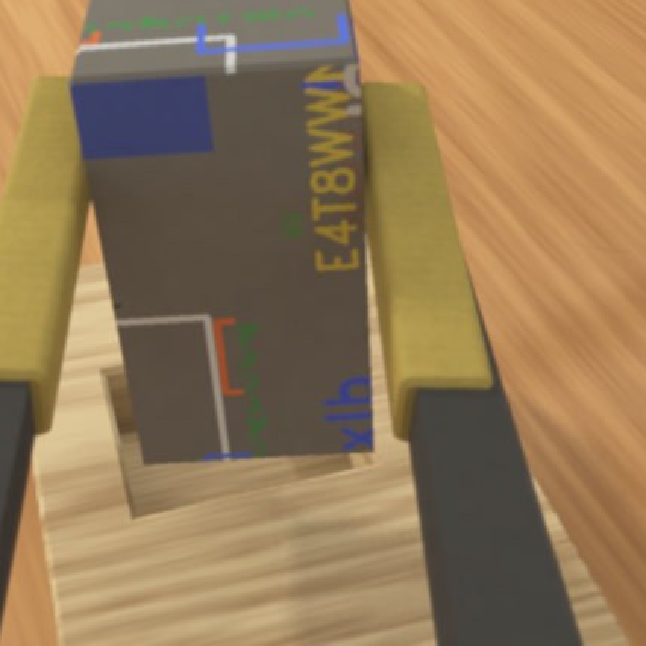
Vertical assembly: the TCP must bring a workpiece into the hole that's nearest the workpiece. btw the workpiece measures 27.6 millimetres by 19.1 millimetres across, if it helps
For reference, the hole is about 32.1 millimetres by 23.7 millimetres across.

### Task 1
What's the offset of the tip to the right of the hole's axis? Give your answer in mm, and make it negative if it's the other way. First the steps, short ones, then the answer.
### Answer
Tip at (257, 399), hole at (235, 414)
Gap along the axis ≈ 12.3 mm
Pushed straight in, it lands at (255, 461)
Its miss has a component of 21.4 px right
Scale that way ≈ 7.39 px/mm
Offset = 21.4 / 7.39 = 2.9 mm
=> +2.9
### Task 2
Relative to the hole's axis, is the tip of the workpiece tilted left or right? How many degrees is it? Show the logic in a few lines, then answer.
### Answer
Tip at (257, 399)
50 mm back along its center line: (220, 64)
If it were straight, that would be at (272, 72)
The difference has a component of 53.2 px left
At about 9.73 px/mm, that's 53.2 / 9.73 = 5.5 mm
Its upper end leans asin(5.5 / 50) = 6° that way, so its tip points right
=> 6° right
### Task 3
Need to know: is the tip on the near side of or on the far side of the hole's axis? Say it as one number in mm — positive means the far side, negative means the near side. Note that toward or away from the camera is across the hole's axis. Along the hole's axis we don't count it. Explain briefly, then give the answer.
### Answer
Tip at (257, 399), hole at (235, 414)
Gap along the axis ≈ 12.3 mm
Pushed straight in, it lands at (255, 461)
Its miss has a component of 46.0 px to the near side
Scale that way ≈ 6.12 px/mm
Offset = 46.0 / 6.12 = 7.5 mm
=> -7.5
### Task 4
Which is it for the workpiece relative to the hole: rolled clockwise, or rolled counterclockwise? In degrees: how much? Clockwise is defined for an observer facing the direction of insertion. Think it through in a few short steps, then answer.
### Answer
Across its tip, its midline runs from (153, 405) to (362, 393)
Matched to the hole, that would run from (155, 427) to (356, 372)
So it's rolled about 16° clockwise
=> 16° clockwise
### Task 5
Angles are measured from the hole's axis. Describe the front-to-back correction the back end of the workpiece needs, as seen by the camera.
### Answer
Leaning toward the camera
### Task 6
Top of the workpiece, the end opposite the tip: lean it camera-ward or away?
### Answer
Camera-ward
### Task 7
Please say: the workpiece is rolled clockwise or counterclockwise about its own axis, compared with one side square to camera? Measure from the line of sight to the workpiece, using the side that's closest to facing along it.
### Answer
clockwise
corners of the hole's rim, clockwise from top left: (105, 372), (318, 330), (375, 460), (137, 513)
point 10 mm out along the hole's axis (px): (236, 365)
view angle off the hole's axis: 39°
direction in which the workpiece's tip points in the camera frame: [0.09, 0.85, 0.52]
